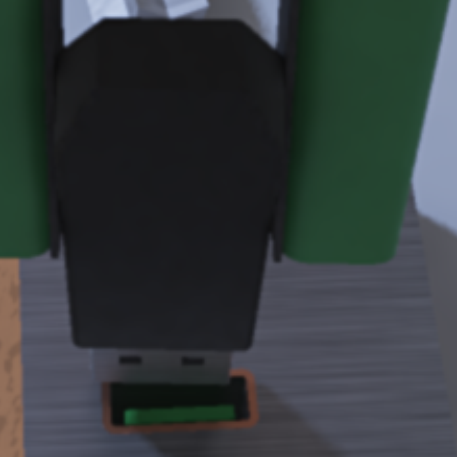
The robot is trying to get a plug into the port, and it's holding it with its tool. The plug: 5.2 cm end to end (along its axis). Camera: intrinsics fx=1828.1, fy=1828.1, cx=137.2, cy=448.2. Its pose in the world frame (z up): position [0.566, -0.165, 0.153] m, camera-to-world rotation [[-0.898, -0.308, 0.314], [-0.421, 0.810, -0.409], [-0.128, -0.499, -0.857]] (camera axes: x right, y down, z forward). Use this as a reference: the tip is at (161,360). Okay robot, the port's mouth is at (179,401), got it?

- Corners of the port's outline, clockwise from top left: (108,381), (246,375), (250,420), (111,427)
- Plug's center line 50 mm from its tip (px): (171,67)
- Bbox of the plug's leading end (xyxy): [91, 334, 229, 385]
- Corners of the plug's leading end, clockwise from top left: (93,334), (229,337), (229,385), (91,382)
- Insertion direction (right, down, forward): [0.00, 0.51, 0.86]
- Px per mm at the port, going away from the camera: 9.6
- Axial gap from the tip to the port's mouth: 2 mm
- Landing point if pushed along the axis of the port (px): (160,375)
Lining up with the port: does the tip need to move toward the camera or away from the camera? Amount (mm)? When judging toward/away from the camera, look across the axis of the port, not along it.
Toward, 3 mm
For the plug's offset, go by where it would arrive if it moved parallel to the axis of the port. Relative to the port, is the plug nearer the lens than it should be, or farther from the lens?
Farther
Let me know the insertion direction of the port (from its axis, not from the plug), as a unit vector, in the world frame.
[0.11, 0.06, -0.99]
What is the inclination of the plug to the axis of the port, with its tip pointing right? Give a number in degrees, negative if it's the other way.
-1
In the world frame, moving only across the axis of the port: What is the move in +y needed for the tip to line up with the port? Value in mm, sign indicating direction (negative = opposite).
+2
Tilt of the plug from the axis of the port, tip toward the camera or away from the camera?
Away
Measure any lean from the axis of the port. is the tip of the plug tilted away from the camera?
yes
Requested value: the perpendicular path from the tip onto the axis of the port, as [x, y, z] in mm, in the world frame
[-2.6, 1.8, -0.2]
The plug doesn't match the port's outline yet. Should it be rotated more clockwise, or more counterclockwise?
It should be rotated more counterclockwise.
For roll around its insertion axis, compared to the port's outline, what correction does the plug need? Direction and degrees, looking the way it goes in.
Counterclockwise 4°
